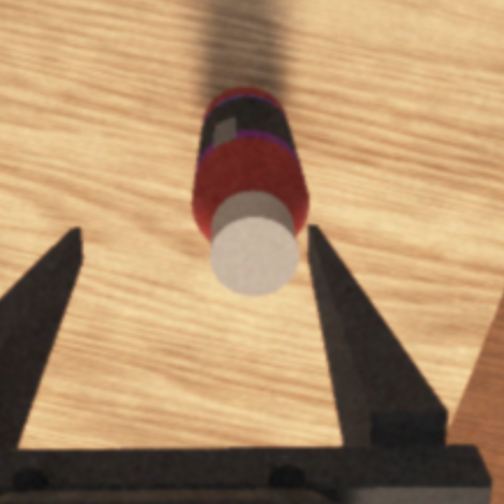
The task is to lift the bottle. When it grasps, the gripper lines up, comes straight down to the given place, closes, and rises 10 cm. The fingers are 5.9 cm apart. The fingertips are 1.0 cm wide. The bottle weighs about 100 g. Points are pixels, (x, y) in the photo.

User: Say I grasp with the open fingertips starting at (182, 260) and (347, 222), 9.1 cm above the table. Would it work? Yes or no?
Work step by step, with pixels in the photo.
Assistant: Way in: clear.
The fingers overlap it by 1.8 cm from their tips.
Width at the pads: 2.7 cm
Once gripped, the pads press on it head-on.
Weight: about 100 g
Center of mass: (248, 169), 0.7 cm horizontally from the middle of where it's gripped
The pads can hold that.
Answer: Yes
